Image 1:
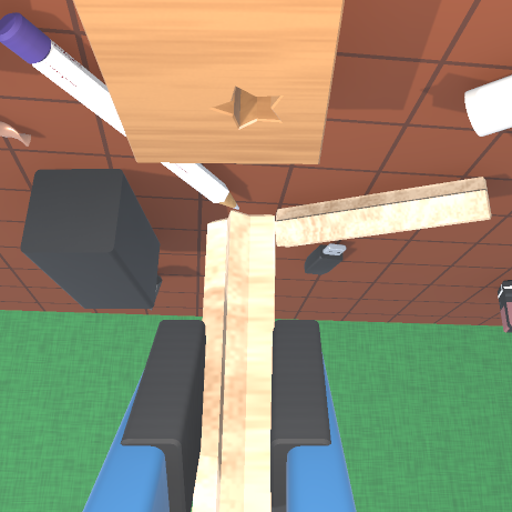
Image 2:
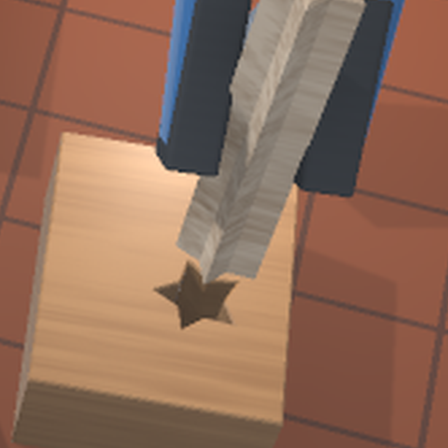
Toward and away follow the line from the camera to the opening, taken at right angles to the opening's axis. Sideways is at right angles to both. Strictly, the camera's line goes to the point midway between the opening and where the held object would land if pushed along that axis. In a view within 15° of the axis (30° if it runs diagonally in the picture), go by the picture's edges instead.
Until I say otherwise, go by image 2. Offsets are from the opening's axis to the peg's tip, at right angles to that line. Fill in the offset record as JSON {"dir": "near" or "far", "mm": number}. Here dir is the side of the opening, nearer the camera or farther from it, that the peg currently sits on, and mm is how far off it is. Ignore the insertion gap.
{"dir": "near", "mm": 7.6}
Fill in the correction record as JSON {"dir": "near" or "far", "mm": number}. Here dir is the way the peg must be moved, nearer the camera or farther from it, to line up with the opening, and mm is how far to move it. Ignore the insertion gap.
{"dir": "far", "mm": 7.6}
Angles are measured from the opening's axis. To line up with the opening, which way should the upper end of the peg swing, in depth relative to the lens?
Away from the lens
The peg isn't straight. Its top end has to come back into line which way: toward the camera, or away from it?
away
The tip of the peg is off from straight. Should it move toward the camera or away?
toward
